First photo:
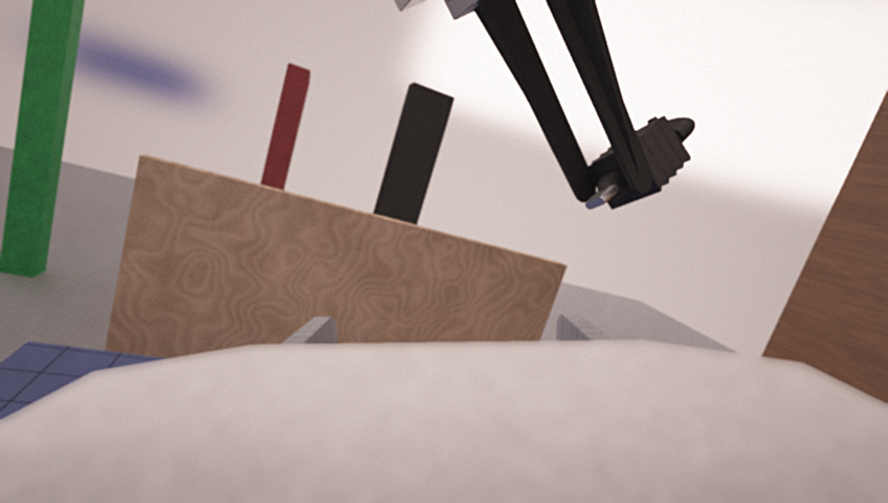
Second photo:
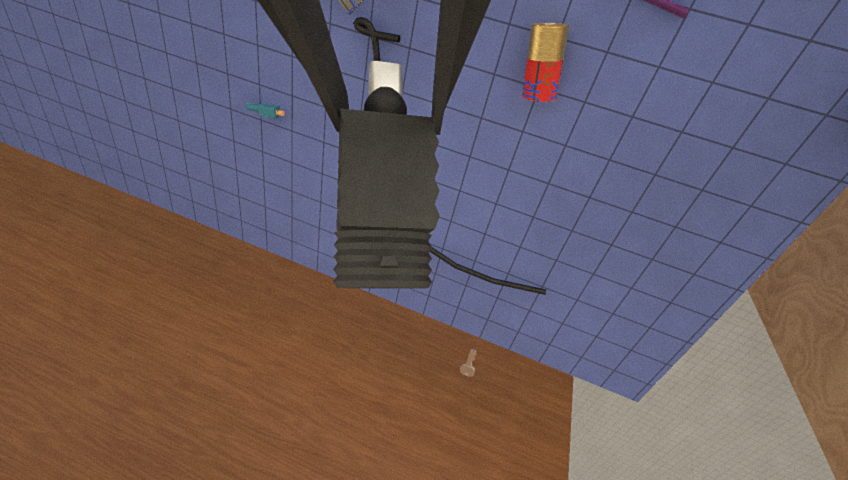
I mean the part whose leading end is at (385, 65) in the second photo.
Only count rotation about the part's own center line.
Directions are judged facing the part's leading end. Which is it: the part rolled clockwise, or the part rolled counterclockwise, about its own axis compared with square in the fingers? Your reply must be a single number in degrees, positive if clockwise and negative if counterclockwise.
-11.2
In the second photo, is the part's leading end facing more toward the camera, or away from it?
Away
